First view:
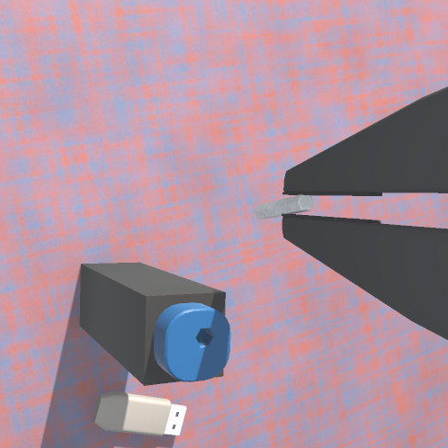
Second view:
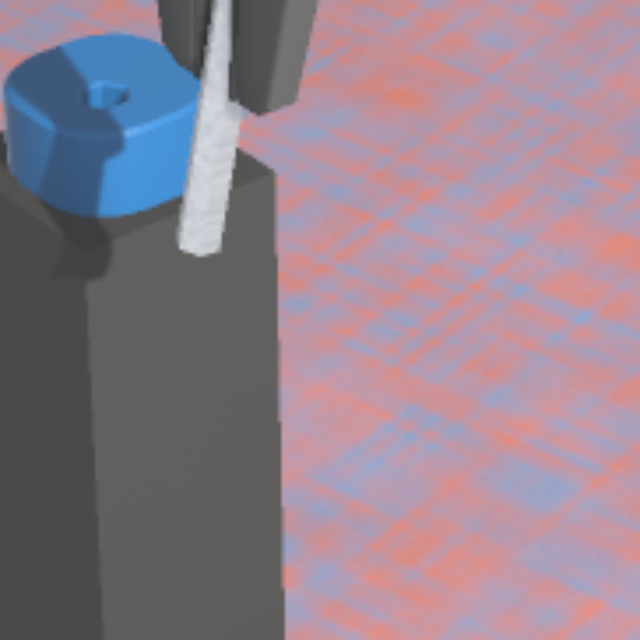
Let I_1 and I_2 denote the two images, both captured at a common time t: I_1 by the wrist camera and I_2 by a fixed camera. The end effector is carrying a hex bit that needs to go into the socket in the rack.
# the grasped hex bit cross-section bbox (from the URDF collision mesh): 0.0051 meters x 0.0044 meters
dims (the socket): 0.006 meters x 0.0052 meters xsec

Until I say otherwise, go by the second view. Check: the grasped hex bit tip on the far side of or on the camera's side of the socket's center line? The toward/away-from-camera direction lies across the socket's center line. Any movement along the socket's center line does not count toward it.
camera's side

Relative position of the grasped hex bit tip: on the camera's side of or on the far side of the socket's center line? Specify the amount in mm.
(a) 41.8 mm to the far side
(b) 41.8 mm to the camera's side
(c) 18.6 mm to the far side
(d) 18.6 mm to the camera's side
b

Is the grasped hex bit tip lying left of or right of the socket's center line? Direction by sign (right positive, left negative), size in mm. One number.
9.9

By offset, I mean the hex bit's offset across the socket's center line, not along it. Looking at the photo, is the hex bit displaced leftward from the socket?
No

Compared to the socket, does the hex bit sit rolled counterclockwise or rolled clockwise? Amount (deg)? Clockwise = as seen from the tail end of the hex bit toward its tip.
0.8° clockwise

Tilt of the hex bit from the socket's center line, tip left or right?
left
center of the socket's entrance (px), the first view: (205, 337)
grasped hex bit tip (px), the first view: (261, 212)
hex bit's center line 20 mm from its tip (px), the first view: (287, 206)
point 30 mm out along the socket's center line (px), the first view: (249, 361)
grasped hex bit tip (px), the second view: (197, 245)
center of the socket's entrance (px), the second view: (104, 94)
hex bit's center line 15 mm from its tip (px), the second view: (216, 128)
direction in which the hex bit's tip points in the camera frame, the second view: [-0.14, 0.86, 0.50]
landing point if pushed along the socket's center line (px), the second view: (199, 283)
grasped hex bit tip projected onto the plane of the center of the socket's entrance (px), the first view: (253, 211)
